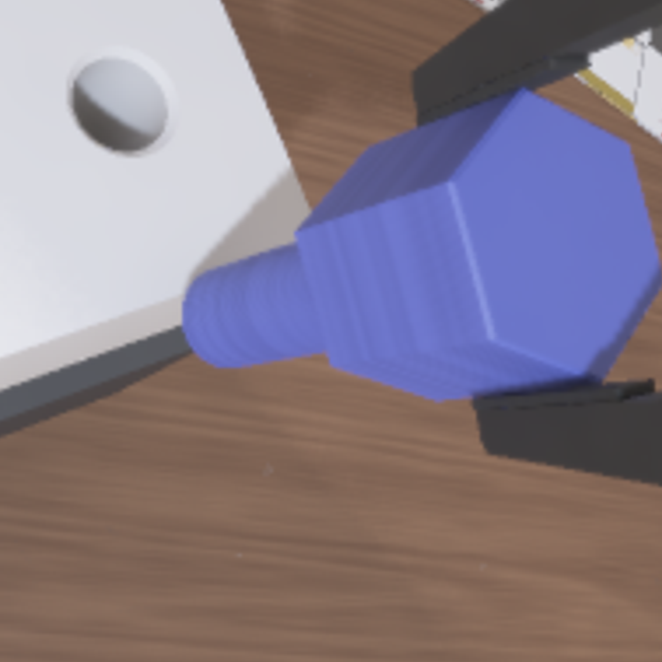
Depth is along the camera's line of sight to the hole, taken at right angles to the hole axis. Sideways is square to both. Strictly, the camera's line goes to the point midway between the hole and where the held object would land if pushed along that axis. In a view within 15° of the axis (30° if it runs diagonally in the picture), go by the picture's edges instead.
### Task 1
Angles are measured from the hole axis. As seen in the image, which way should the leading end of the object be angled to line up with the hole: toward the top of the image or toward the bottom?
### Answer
bottom
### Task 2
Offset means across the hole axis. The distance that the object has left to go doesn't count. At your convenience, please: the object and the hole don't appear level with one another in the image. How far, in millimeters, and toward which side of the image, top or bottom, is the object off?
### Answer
Toward the bottom, 37.1 mm
